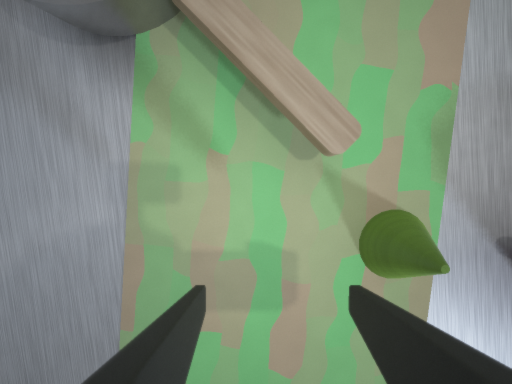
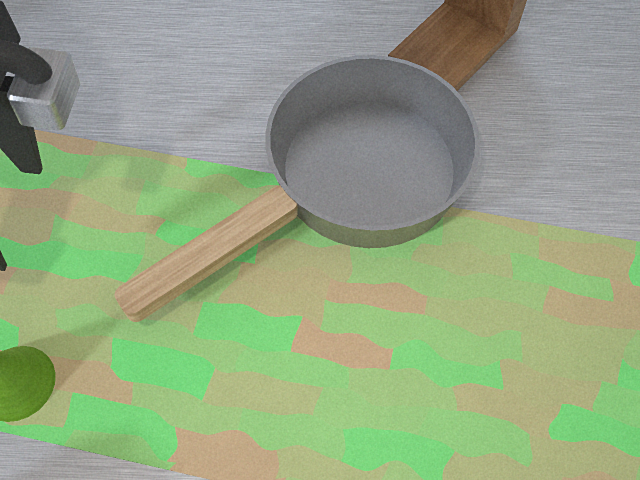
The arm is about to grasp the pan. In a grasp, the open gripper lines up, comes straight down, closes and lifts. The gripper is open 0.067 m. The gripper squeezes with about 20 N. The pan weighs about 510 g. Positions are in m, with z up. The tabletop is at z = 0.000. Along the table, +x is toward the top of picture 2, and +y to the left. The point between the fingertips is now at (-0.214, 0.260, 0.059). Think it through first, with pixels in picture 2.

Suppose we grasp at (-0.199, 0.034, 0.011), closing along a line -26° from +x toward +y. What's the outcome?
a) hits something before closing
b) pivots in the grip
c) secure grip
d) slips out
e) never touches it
Open fingertips: (345, 271) and (384, 196)
Their height above the table: 0.011 m
Way in: clear.
The fingers overlap it by 0.031 m from their tips.
Width at the pads: 0.016 m
Once gripped, the pads press on it about 15° from head-on.
Weight: about 510 g
Center of mass: (359, 166), 0.063 m horizontally from the middle of where it's gripped
That's more twist than the pads can resist.
Answer: b
